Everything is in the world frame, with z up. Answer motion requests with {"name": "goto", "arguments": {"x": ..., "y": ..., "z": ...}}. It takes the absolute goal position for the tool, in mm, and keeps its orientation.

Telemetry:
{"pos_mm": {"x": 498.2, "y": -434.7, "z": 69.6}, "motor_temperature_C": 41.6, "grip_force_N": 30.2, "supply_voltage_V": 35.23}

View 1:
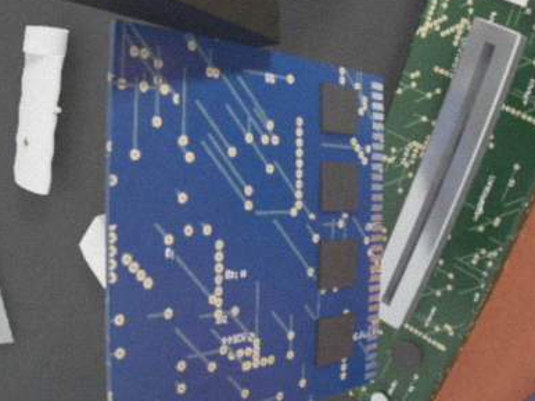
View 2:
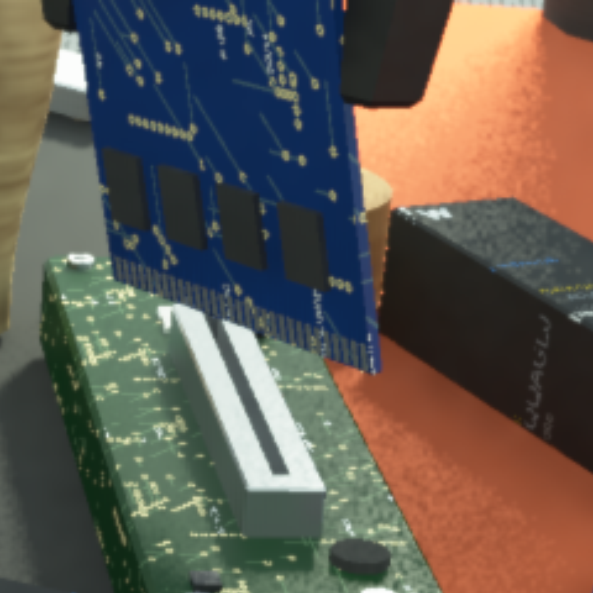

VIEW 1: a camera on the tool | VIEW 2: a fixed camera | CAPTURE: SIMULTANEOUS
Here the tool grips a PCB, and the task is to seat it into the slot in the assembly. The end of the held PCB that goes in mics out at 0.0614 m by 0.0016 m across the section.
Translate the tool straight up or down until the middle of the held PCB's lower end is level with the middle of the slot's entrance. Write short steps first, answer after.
Now at {"x": 498.2, "y": -434.7, "z": 69.6}
Move by {"x": 0.0, "y": 0.0, "z": -13.6}
x: 498.2 + 0.0 = 498.2
y: -434.7 + 0.0 = -434.7
z: 69.6 - 13.6 = 56.0
=> {"name": "goto", "arguments": {"x": 498.2, "y": -434.7, "z": 56.0}}
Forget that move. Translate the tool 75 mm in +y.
{"name": "goto", "arguments": {"x": 498.2, "y": -359.7, "z": 69.6}}
